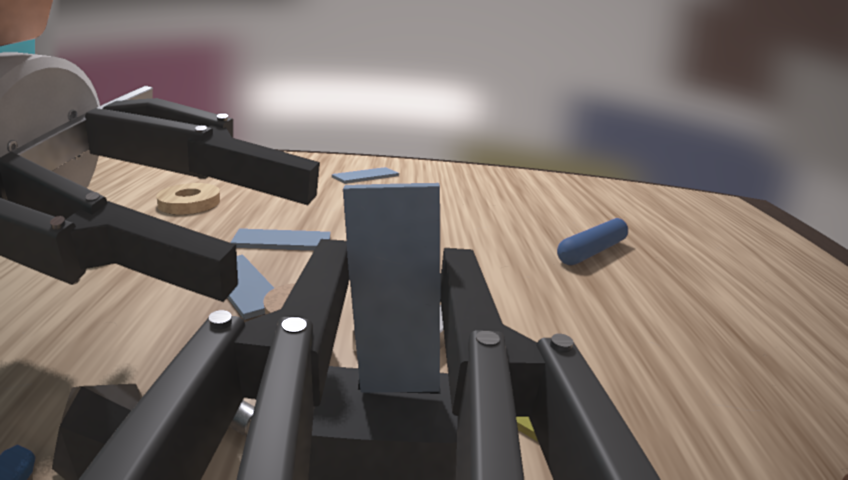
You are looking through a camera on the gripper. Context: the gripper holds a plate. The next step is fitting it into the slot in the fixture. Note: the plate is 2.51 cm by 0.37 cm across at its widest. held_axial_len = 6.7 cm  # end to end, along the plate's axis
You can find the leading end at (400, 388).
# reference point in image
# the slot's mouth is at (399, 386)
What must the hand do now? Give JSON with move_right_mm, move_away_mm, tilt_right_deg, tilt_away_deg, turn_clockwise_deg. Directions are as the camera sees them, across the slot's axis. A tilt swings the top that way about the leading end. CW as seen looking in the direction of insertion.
{"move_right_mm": -0.4, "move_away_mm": 4.4, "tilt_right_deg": 6, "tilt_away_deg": -1, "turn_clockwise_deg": -1}
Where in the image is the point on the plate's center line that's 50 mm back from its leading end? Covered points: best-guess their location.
(393, 244)
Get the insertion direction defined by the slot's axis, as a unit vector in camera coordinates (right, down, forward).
[-0.08, 0.92, 0.39]
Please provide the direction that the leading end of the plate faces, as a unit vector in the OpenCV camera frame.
[0.02, 0.93, 0.38]
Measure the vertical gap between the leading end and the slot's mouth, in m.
0.0027 m
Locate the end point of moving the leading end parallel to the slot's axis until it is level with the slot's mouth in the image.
(399, 395)
